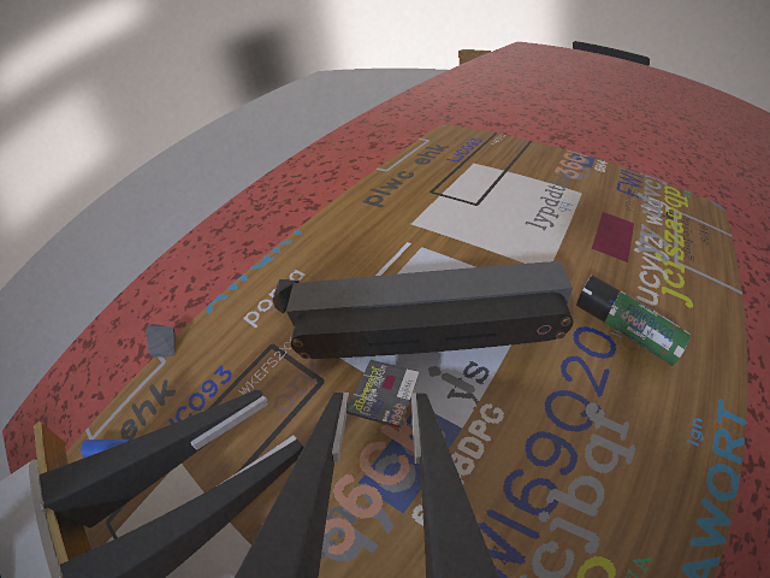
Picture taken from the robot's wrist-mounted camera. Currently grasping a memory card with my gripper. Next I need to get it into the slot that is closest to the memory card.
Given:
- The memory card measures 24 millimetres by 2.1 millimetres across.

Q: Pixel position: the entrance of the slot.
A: (394, 343)
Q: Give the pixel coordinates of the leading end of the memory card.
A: (394, 366)
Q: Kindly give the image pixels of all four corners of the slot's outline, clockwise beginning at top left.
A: (368, 343), (419, 339), (419, 342), (369, 346)
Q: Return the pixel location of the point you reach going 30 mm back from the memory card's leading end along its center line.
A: (374, 416)
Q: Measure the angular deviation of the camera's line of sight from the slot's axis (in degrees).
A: 55.3 deg
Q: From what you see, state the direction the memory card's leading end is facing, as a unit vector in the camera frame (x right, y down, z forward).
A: [0.30, -0.54, 0.79]
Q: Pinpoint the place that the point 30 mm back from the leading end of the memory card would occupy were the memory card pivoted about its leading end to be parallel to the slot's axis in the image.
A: (394, 425)
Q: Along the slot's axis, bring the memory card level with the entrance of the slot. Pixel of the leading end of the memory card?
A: (394, 349)
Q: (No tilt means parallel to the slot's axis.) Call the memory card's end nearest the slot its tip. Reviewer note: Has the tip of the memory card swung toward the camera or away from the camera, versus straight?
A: The tip has swung 12.3° away from the camera.
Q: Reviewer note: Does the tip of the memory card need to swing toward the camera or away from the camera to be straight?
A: The tip needs to swing 12.3° toward the camera.
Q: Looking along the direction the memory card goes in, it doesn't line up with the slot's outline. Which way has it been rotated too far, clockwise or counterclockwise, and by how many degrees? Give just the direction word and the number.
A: clockwise 7.0
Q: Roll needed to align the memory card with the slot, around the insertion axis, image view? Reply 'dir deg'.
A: ccw 7.0
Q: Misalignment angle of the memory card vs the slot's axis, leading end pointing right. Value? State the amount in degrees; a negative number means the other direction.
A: 16.1
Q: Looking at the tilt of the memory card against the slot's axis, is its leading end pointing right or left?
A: right
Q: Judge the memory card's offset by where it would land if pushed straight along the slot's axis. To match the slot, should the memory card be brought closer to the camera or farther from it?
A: Closer
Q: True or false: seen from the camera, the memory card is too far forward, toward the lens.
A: False
